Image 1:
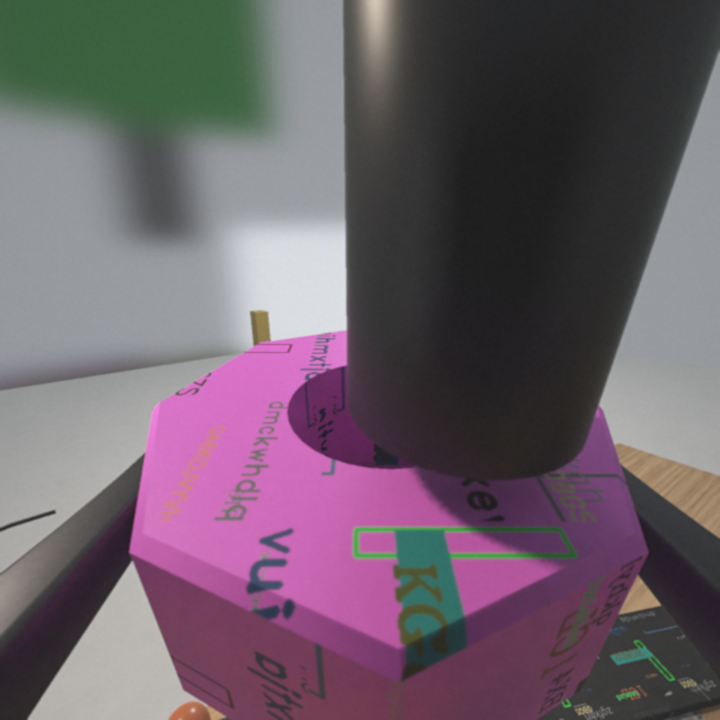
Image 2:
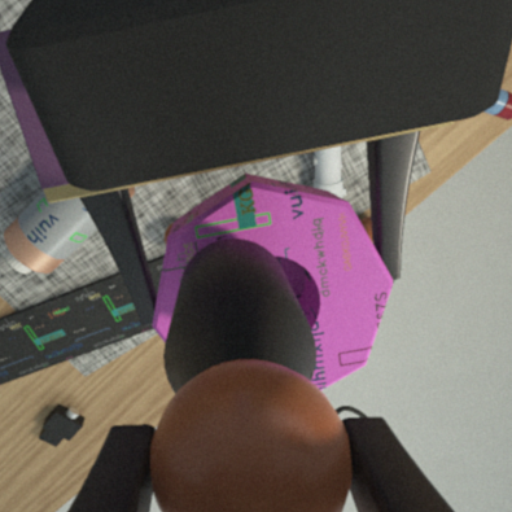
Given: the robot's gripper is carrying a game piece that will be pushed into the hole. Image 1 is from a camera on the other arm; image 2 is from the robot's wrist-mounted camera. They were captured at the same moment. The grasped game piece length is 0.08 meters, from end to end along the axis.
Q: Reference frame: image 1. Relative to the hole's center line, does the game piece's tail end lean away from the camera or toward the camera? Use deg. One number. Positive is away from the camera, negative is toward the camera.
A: 0
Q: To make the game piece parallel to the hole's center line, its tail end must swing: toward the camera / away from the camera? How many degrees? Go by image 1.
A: 0°
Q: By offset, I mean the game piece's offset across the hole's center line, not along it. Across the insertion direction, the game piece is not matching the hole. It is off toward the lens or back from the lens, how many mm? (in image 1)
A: Toward the lens, 6.2 mm.
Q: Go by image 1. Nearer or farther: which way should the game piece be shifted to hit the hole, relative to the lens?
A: Farther
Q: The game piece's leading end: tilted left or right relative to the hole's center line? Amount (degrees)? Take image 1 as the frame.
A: 0°
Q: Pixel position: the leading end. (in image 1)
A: (459, 402)
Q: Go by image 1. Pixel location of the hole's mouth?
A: (383, 403)
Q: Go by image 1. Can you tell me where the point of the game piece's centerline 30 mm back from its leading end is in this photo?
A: (501, 108)
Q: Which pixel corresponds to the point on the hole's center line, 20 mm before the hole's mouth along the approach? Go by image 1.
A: (387, 265)
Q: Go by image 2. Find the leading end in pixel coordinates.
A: (233, 290)
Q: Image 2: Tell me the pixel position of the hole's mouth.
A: (269, 305)
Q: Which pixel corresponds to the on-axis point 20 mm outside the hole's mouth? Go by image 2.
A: (278, 335)
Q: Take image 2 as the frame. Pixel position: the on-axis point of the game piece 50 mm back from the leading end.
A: (242, 387)
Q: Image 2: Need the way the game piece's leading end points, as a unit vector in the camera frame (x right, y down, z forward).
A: [-0.01, -0.32, 0.95]
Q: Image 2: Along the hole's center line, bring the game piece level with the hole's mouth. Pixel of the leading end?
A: (232, 284)
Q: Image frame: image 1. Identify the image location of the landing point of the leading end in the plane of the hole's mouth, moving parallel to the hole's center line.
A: (454, 436)
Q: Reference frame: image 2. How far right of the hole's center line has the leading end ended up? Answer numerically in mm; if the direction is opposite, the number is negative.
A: -8.3
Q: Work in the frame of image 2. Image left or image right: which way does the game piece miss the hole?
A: Image left
